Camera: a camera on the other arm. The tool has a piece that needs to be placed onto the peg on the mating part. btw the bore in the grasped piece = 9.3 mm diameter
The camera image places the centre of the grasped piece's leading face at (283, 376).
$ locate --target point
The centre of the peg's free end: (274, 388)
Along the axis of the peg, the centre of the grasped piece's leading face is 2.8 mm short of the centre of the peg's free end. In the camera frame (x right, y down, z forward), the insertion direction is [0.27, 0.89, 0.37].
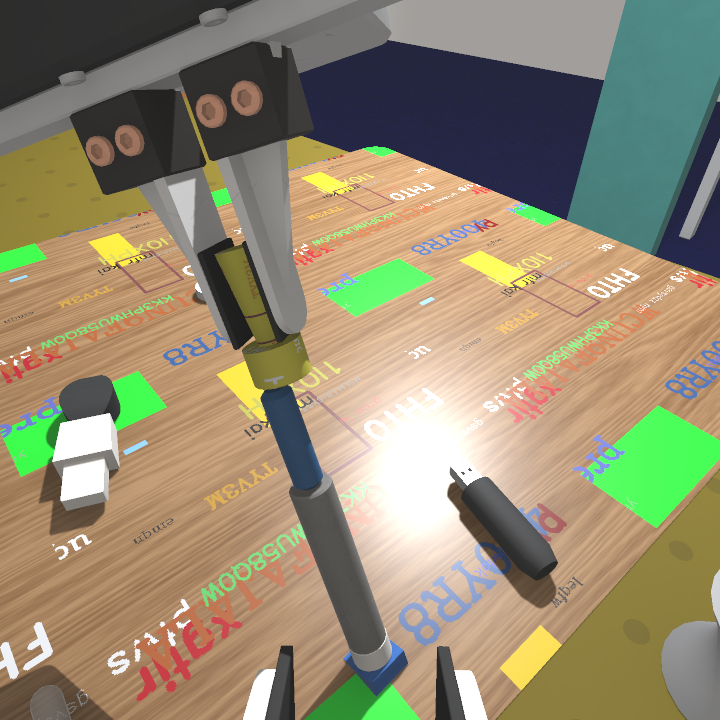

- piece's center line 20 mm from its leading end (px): (257, 301)
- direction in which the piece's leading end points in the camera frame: [0.27, 0.91, 0.32]
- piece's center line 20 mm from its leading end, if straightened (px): (256, 302)
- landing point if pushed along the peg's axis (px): (286, 386)

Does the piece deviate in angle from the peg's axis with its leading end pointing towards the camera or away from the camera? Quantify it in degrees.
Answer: 3° towards

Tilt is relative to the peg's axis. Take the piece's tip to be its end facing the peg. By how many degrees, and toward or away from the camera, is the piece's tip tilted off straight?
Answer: 3 degrees, toward the camera.

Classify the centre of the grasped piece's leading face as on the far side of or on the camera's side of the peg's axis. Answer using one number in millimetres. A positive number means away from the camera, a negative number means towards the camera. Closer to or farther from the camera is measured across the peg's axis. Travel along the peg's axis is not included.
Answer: -2.1
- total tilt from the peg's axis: 3°
